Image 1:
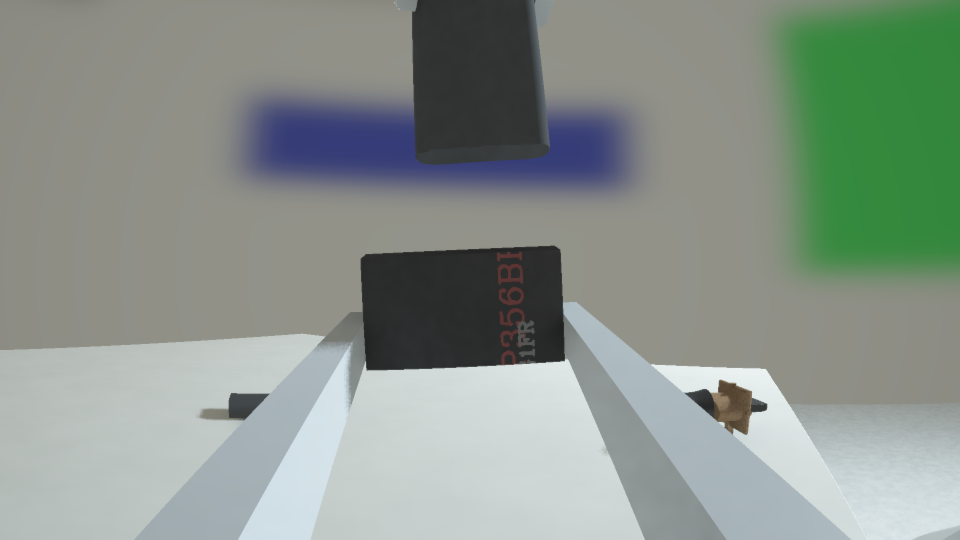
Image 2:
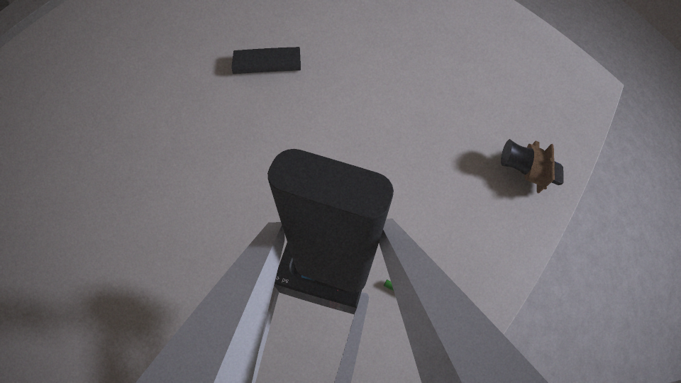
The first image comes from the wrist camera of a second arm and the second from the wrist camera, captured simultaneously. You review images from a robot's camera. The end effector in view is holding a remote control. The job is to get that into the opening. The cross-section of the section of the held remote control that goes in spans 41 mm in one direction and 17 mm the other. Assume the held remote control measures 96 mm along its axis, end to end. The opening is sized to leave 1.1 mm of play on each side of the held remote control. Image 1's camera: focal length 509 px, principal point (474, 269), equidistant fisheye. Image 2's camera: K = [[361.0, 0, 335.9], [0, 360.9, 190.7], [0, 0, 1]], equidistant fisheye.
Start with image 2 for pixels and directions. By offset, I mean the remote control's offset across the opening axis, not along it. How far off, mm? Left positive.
-5.0 mm
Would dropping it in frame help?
No
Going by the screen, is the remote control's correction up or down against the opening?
The correction is up on the screen.
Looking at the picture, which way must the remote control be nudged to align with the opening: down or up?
Up
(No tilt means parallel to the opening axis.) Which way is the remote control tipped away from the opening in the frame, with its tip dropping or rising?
dropping
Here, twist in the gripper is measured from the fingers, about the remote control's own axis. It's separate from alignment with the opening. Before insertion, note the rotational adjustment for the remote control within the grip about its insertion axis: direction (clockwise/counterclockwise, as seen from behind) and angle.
Counterclockwise, 22°
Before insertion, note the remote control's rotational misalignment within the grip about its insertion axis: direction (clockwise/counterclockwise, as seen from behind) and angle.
Clockwise, 22°
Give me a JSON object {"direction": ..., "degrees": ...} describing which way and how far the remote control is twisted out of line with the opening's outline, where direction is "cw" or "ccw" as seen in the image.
{"direction": "cw", "degrees": 4}
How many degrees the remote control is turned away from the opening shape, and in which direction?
4° clockwise
